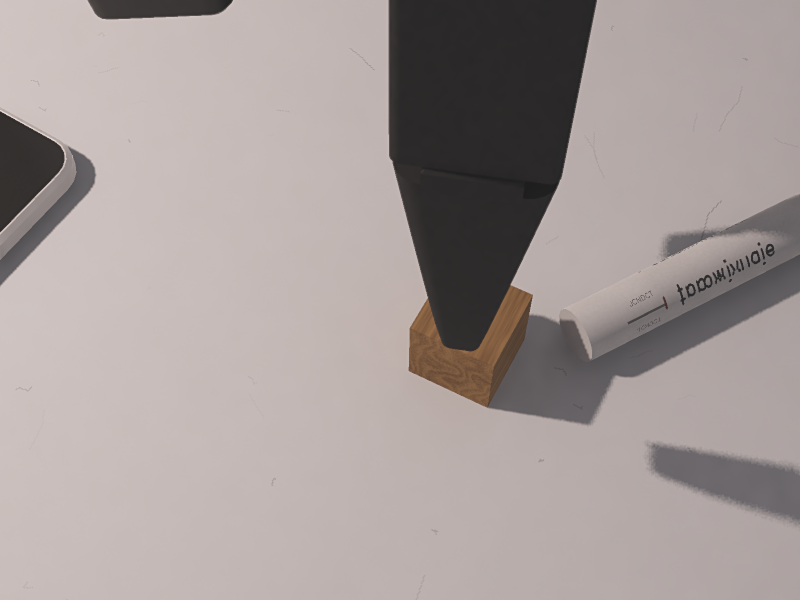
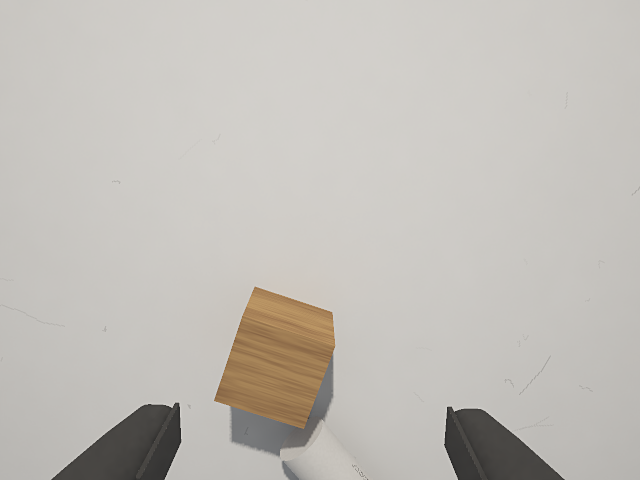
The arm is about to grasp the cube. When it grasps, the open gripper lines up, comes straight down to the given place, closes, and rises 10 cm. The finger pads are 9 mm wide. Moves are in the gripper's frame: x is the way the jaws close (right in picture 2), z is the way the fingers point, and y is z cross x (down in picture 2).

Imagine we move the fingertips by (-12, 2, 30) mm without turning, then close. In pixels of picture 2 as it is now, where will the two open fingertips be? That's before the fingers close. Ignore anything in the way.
(167, 361) and (371, 364)

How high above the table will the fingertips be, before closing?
17 mm

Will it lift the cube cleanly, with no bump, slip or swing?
Yes.
